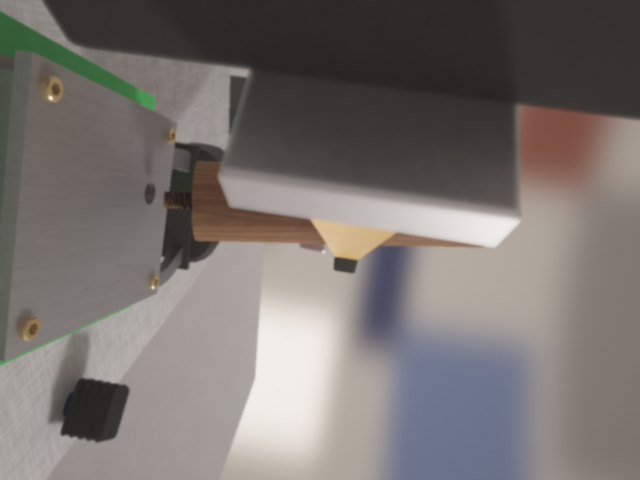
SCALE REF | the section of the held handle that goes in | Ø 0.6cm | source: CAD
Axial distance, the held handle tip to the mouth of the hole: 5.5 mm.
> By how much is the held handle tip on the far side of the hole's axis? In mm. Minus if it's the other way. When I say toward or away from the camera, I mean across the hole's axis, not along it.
-0.6
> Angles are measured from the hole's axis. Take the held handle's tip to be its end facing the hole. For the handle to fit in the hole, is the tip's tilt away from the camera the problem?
No
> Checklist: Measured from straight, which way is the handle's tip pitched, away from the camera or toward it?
The tip is pitched 13° toward the camera.
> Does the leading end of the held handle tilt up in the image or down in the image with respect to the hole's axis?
Down
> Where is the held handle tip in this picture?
[165, 199]
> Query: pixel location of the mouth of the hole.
[150, 193]
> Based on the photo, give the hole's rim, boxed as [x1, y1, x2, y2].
[144, 181, 155, 204]
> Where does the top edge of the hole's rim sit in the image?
[151, 181]
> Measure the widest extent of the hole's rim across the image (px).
23 px
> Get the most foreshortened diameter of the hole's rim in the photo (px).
11 px
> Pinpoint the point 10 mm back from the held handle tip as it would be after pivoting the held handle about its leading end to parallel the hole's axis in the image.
[194, 204]
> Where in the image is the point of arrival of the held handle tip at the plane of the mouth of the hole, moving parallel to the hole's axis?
[148, 197]
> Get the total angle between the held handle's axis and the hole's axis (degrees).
14°
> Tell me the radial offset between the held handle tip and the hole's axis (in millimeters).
1.5 mm
